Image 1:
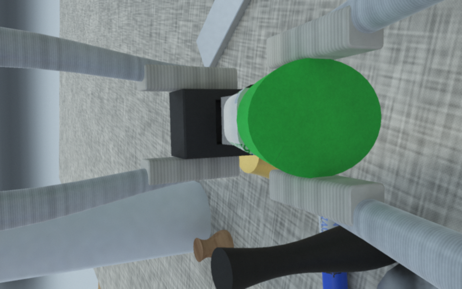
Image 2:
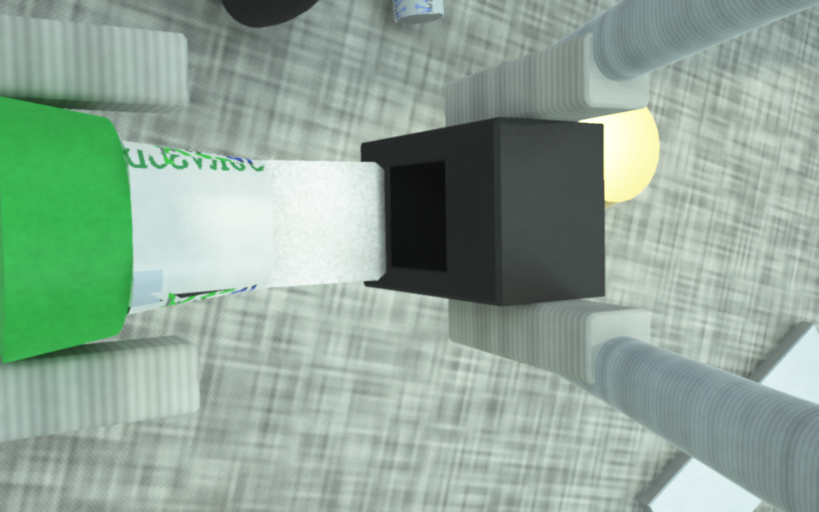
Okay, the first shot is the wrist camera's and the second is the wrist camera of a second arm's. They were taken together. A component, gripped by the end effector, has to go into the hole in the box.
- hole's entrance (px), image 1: (236, 121)
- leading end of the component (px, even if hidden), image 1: (240, 120)
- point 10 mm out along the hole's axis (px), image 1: (247, 121)
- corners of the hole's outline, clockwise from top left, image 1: (215, 100), (256, 99), (256, 142), (217, 144)
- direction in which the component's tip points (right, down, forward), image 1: [-0.41, -0.04, 0.91]
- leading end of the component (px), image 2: (362, 221)
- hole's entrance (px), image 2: (415, 216)
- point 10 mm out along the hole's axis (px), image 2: (362, 217)
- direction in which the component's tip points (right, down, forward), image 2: [0.87, -0.04, 0.50]
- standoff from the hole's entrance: 11.9 mm
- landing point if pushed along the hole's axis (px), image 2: (427, 219)
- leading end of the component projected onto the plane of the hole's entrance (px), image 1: (228, 120)
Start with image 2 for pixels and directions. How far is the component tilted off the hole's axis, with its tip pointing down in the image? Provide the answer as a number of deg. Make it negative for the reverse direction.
0
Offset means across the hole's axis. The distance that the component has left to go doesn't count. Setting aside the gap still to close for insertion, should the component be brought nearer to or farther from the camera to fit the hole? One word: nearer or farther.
farther
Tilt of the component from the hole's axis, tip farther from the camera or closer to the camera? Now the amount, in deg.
2° closer
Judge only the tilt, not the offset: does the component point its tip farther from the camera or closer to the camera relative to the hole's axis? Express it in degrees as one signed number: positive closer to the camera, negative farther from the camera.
2
